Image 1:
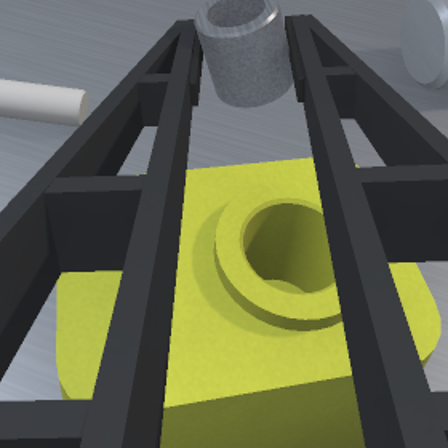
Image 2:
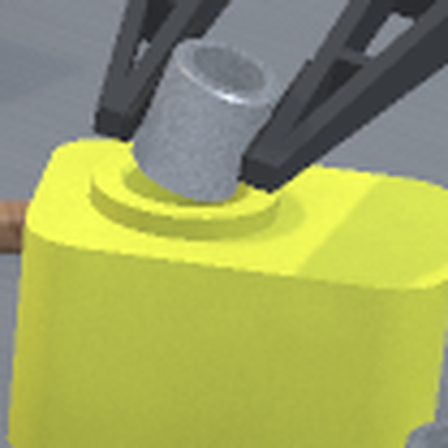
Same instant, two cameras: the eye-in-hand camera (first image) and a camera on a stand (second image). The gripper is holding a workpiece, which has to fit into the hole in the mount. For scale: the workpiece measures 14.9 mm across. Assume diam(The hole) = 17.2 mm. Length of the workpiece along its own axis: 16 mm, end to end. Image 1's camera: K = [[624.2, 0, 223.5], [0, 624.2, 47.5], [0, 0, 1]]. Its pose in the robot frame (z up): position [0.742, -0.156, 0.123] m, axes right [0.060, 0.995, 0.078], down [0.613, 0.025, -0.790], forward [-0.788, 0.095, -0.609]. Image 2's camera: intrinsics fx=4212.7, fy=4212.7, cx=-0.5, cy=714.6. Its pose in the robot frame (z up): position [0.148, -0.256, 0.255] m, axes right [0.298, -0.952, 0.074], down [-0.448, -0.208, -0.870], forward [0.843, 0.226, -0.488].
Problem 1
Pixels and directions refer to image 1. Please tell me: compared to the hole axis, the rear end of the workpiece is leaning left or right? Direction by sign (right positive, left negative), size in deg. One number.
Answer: -17.7

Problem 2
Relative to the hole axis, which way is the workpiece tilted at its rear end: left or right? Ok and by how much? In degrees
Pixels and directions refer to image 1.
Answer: left, 17.7 degrees

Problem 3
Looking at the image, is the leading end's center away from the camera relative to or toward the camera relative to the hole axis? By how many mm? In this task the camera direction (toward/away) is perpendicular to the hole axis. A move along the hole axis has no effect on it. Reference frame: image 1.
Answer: away, 23.8 mm
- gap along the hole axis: 12.5 mm
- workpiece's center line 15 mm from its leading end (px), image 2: (226,73)
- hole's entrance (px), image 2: (186,181)
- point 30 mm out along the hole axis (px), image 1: (328,109)
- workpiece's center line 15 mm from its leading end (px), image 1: (236,13)
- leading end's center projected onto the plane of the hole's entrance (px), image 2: (175,255)
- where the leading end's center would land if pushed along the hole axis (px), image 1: (247,128)

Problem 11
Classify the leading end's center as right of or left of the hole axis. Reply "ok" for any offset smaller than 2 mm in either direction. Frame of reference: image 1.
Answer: left

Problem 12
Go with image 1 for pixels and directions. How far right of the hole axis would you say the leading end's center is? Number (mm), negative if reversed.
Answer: -12.1
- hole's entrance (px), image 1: (295,242)
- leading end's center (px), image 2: (184,167)
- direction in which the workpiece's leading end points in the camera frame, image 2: [-0.34, 0.74, 0.58]
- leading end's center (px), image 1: (254,80)

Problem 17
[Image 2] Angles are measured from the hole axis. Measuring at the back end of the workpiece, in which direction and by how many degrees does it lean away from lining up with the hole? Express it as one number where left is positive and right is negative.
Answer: -16.3°

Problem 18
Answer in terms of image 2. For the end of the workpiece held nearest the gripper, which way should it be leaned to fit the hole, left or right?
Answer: left

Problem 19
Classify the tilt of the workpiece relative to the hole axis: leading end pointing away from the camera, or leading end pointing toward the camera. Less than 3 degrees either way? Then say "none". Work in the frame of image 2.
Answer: away

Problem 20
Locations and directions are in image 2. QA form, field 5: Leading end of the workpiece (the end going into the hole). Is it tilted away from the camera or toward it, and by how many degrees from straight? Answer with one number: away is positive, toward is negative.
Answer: 7.3°

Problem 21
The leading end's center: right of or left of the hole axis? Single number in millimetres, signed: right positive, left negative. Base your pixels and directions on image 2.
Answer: -0.4
